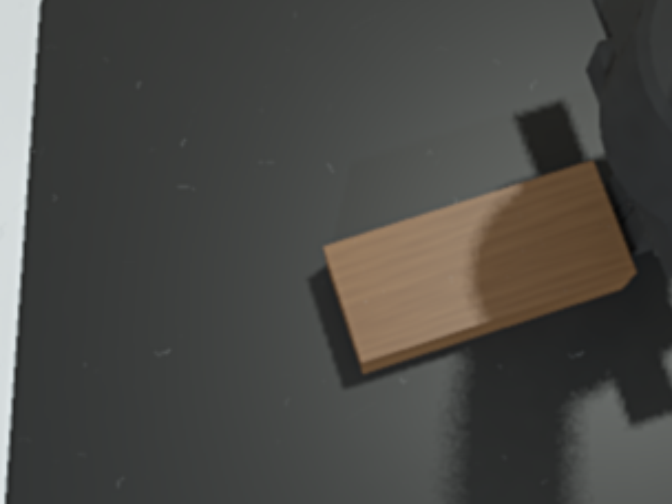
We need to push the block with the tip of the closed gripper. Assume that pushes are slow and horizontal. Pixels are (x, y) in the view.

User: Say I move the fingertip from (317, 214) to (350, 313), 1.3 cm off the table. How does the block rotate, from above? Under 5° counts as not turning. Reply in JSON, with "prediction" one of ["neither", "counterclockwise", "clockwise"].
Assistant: {"prediction": "counterclockwise"}
